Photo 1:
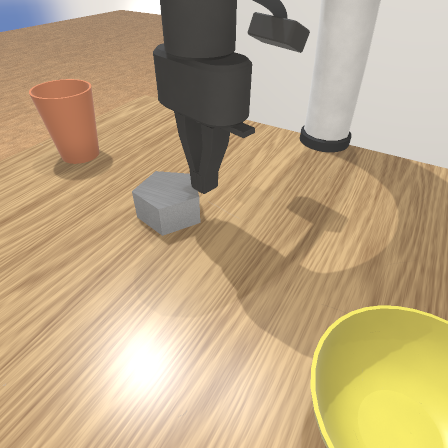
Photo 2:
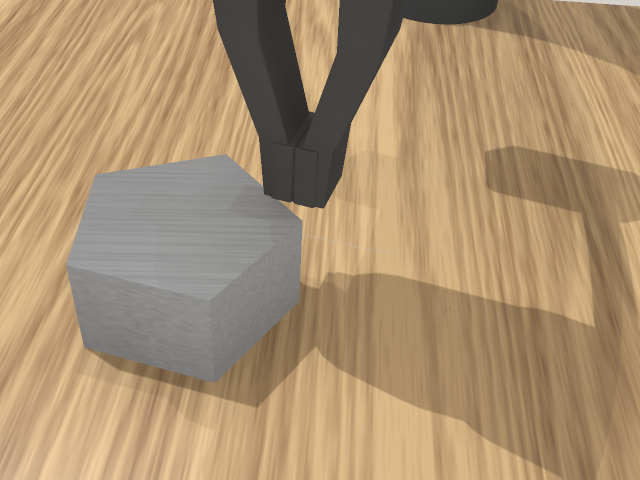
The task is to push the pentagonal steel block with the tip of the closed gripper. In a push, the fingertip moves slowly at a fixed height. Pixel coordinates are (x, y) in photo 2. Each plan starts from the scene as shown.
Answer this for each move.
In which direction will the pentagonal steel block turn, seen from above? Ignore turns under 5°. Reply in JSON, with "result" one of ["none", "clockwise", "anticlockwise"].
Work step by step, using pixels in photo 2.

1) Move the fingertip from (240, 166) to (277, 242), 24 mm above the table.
Center of mass: (184, 260)
Looking along the push, its line passes 36 mm left of the center of mass.
Pushing on the left turns it clockwise.
Answer: {"result": "clockwise"}

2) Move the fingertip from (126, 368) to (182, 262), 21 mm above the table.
Center of mass: (184, 260)
The line of the push goes through the center of mass.
That leaves almost no lever to turn it.
Answer: {"result": "none"}
